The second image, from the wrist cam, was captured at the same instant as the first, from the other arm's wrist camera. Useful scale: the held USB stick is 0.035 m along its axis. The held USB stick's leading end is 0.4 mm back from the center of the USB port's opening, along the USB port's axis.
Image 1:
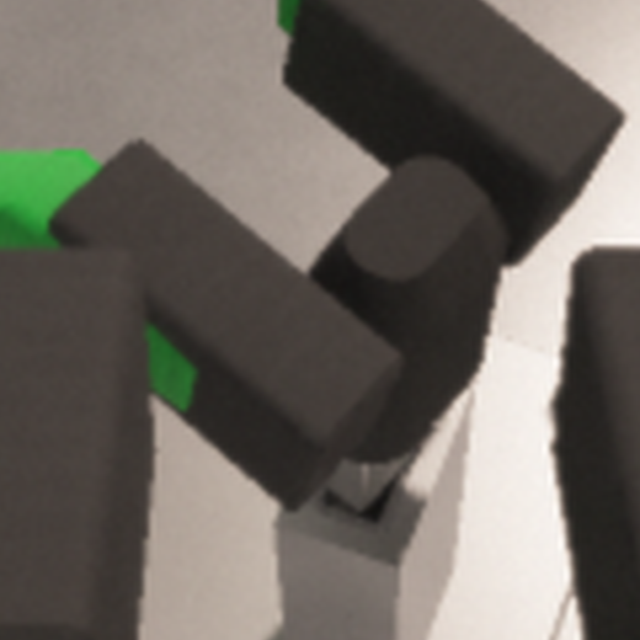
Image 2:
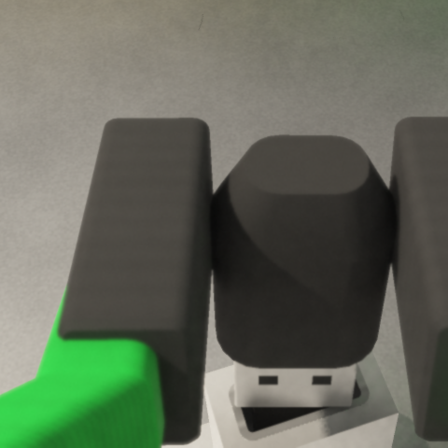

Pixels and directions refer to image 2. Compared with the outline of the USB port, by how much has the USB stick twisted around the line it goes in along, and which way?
Clockwise, 18°.

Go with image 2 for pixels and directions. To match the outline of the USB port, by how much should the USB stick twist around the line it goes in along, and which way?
Anticlockwise, 18°.

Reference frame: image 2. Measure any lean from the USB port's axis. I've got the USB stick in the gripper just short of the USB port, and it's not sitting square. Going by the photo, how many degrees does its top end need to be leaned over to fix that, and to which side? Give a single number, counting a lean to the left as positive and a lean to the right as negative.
2°

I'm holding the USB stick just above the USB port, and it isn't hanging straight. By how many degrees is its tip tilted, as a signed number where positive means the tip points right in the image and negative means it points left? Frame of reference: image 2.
-2°

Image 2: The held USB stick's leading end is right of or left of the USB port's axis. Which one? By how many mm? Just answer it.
left, 0.6 mm

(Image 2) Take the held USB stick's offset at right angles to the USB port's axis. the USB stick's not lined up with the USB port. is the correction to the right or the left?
to the right

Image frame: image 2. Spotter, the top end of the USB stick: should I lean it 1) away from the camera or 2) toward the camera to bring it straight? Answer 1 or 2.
2

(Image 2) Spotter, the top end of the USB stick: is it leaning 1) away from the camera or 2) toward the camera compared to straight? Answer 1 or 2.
1

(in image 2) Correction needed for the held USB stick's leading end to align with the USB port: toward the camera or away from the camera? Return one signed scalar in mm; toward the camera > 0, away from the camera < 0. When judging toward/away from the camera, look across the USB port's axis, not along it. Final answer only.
0.4

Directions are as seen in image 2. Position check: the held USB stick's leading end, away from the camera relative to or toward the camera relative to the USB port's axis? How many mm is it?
away, 0.4 mm

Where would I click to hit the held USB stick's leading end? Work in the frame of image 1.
(386, 443)

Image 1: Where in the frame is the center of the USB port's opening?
(377, 448)

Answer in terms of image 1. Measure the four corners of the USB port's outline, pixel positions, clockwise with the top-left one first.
(376, 376), (432, 394), (378, 524), (320, 503)

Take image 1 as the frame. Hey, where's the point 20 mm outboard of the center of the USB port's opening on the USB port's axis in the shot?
(380, 318)

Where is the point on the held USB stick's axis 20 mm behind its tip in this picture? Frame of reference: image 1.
(399, 328)

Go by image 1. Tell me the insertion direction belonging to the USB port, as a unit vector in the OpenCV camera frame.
[0.00, 0.56, 0.83]

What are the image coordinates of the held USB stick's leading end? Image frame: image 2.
(292, 387)

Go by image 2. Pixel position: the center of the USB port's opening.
(298, 393)

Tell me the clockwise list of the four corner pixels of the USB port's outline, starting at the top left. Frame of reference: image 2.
(235, 390), (345, 355), (362, 396), (249, 434)

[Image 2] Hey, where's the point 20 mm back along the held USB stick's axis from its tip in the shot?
(299, 277)

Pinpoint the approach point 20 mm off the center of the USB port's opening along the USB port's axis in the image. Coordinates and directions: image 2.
(300, 296)

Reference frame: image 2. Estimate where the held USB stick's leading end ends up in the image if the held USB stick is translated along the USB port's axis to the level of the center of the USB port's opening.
(292, 389)

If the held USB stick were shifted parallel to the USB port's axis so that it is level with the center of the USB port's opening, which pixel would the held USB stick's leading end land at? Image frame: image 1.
(386, 446)

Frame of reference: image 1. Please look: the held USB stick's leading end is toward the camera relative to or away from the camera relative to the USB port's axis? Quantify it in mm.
away, 0.2 mm
